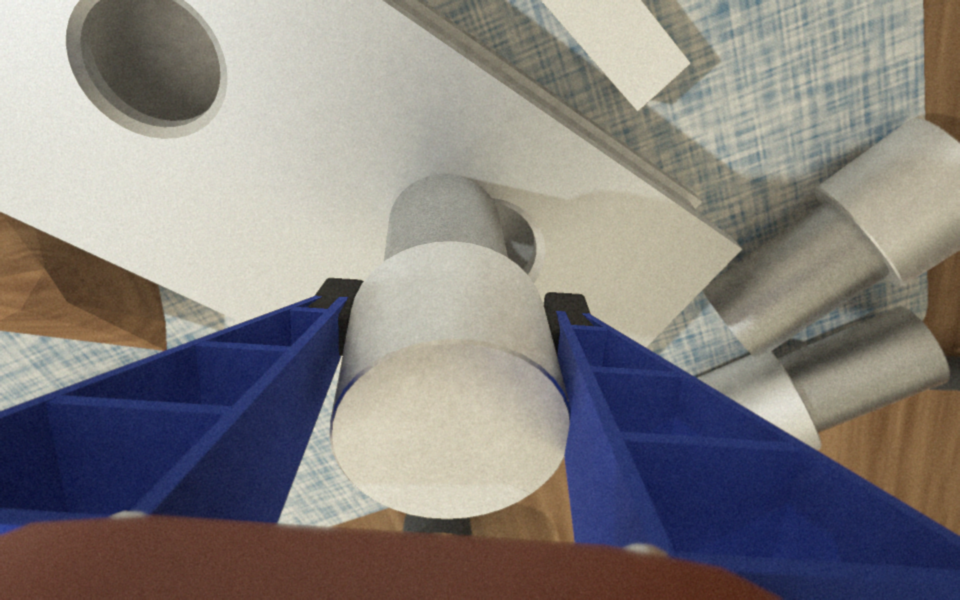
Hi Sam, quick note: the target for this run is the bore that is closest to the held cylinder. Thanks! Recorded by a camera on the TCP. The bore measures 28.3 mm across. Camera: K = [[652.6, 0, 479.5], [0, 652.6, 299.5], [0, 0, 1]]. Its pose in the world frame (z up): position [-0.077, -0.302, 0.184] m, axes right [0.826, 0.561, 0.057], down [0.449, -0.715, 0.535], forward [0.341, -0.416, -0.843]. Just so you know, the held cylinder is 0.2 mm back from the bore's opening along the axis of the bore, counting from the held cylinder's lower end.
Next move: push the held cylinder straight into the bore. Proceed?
No. Shift the held cylinder 9.0 mm right and 9.1 mm farther from the camera. Then guide it straight in.

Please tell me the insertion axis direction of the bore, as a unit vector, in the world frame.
[0.00, 0.00, -1.00]

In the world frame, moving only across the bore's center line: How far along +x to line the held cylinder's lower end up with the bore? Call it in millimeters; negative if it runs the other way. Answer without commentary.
12.6

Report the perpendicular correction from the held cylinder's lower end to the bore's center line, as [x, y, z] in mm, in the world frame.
[12.6, -1.8, 0.0]

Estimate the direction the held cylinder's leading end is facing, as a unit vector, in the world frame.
[0.00, 0.00, -1.00]

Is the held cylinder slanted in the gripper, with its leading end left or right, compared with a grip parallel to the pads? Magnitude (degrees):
Left, 5°
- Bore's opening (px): [482, 255]
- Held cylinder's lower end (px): [444, 227]
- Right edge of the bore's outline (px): [537, 251]
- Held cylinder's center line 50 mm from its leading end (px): [449, 347]
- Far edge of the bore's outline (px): [485, 302]
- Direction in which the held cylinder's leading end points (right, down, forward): [-0.06, -0.53, 0.84]
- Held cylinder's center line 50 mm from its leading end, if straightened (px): [447, 347]
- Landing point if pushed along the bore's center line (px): [444, 226]
